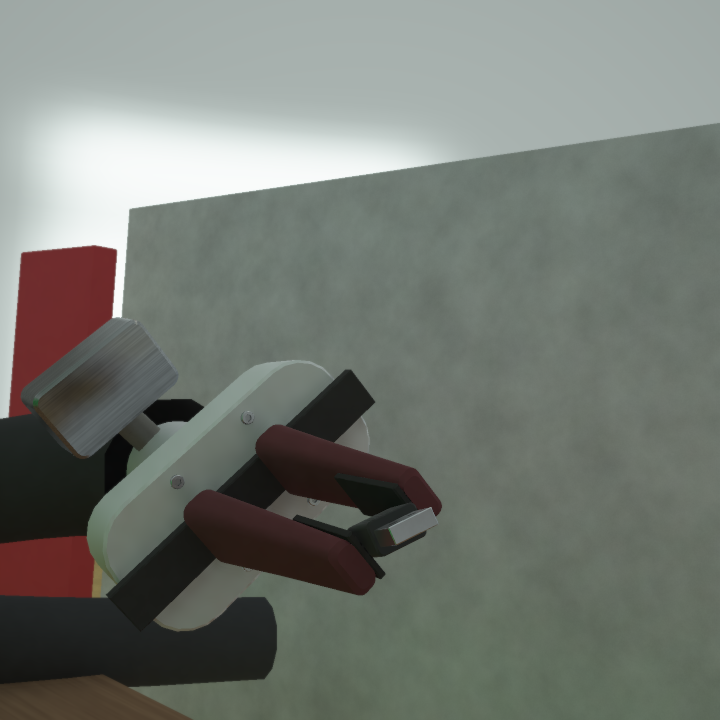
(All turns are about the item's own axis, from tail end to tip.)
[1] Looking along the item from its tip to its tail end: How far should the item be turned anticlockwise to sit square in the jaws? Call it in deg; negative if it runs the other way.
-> 20.0
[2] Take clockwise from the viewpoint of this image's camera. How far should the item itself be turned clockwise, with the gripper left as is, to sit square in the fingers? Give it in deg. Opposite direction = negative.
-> -20.0
